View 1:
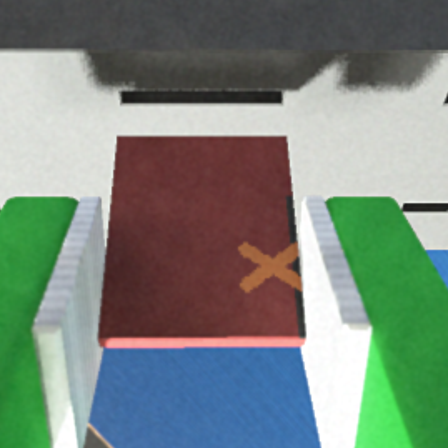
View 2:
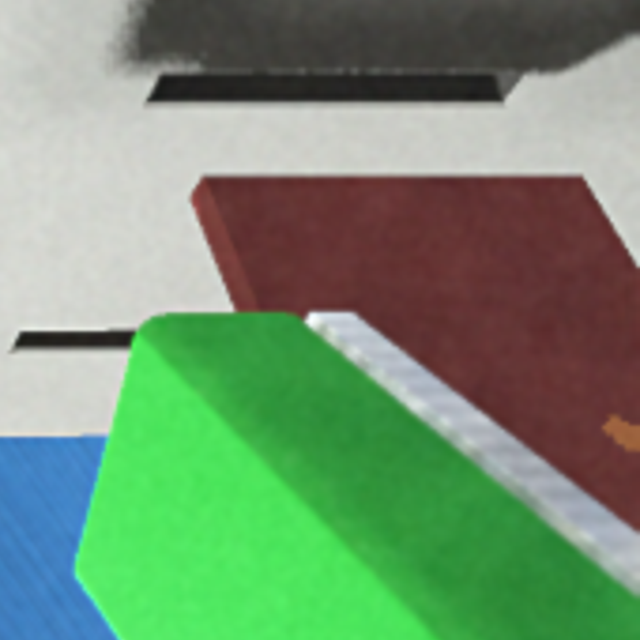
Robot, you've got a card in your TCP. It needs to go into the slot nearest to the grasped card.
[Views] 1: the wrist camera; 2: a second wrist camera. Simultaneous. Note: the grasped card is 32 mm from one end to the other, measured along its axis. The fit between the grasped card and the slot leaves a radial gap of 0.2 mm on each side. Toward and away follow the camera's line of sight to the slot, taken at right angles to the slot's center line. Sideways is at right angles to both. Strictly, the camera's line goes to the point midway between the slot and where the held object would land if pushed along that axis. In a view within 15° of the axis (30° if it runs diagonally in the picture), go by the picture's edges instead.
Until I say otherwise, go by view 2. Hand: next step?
It's lined up and straight, so guide it straight in.
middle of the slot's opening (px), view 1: (202, 98)
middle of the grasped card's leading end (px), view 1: (202, 139)
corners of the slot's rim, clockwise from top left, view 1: (120, 92), (284, 92), (282, 104), (121, 104)
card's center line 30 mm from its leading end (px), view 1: (202, 327)
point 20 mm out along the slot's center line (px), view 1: (203, 203)
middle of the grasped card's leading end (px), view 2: (383, 183)
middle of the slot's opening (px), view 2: (335, 90)
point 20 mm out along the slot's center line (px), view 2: (457, 328)
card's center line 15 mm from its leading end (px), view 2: (480, 375)
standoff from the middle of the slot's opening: 8 mm
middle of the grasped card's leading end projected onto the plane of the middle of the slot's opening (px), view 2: (335, 90)
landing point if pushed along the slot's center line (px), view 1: (201, 98)
